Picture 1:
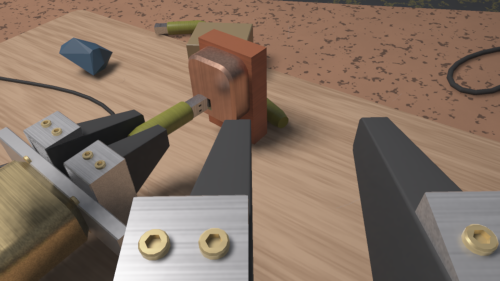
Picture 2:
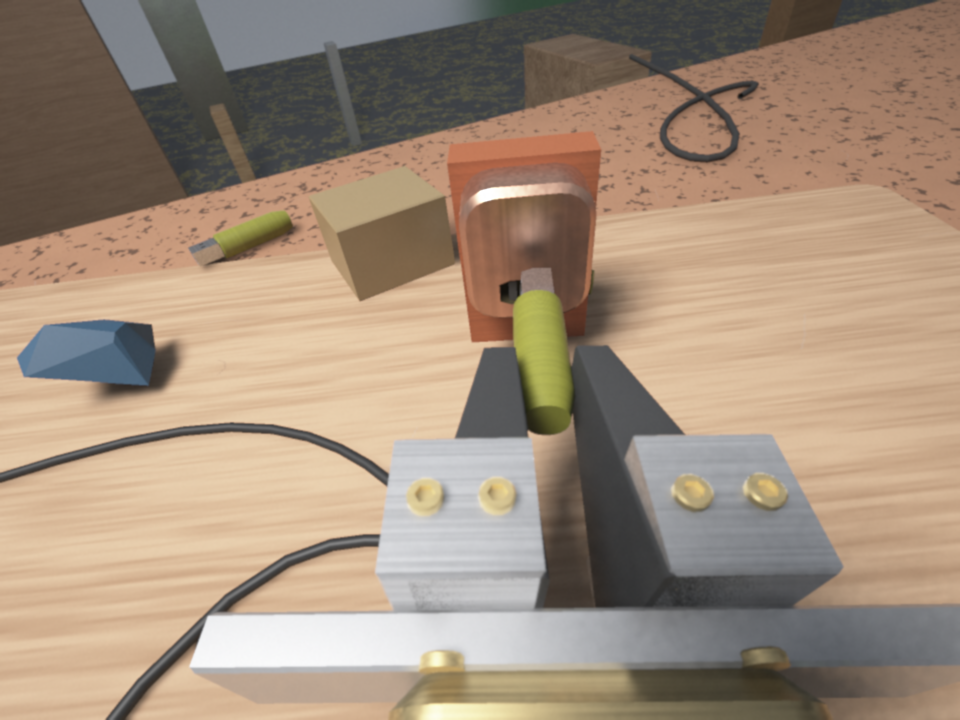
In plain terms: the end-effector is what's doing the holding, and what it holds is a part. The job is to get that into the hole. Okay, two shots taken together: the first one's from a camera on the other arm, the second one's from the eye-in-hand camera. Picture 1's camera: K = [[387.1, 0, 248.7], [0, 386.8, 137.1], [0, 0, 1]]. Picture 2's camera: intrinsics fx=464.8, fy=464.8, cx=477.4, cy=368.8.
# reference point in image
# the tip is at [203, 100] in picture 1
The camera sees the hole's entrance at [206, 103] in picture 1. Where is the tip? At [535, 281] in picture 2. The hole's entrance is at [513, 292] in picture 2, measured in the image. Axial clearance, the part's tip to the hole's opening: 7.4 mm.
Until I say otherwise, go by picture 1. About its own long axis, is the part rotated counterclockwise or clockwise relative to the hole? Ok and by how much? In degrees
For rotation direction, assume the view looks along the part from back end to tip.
4° clockwise

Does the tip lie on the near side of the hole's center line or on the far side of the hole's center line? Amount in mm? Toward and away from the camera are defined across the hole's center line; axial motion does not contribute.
10 mm to the near side

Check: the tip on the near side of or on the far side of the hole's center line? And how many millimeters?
10 mm to the near side

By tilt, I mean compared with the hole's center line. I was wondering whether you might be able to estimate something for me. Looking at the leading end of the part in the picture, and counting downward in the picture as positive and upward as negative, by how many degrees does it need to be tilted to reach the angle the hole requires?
-3°

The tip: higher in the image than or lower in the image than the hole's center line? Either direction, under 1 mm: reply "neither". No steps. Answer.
higher

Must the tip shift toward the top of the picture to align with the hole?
no
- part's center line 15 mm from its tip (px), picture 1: [182, 113]
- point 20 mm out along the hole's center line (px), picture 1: [181, 120]
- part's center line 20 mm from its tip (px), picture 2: [539, 329]
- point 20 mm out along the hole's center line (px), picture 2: [516, 339]
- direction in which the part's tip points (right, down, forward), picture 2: [0.04, -0.68, 0.73]
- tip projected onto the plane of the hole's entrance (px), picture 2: [533, 265]
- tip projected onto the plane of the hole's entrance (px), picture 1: [212, 94]

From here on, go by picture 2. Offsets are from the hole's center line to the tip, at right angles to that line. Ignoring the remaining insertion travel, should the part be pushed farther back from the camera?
Yes.

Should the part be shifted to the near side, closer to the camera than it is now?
No
